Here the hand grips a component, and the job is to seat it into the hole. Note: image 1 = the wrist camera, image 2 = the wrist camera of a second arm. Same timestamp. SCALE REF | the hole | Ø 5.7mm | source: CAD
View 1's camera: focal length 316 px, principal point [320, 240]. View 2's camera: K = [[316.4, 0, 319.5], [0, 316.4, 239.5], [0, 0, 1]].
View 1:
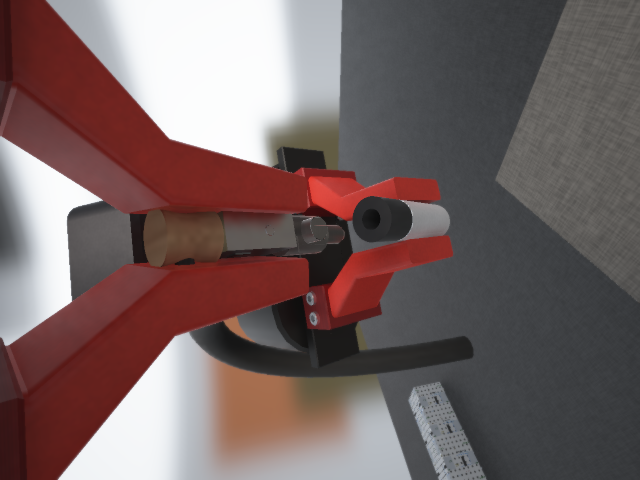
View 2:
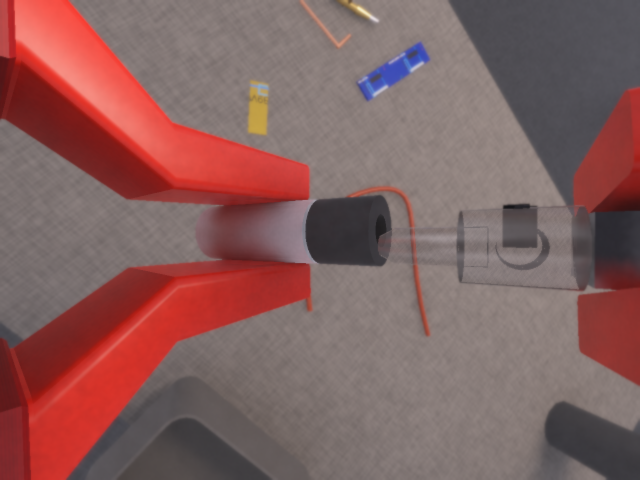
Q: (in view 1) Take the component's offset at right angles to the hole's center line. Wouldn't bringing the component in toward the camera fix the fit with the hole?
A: Yes
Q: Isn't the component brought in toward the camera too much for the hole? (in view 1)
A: No
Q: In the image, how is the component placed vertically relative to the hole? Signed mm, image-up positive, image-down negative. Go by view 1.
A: -4.1 mm
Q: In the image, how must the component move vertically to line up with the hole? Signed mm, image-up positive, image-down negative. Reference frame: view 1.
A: +4.1 mm
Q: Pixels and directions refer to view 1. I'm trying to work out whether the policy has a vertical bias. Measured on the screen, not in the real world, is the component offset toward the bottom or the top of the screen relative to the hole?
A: Bottom
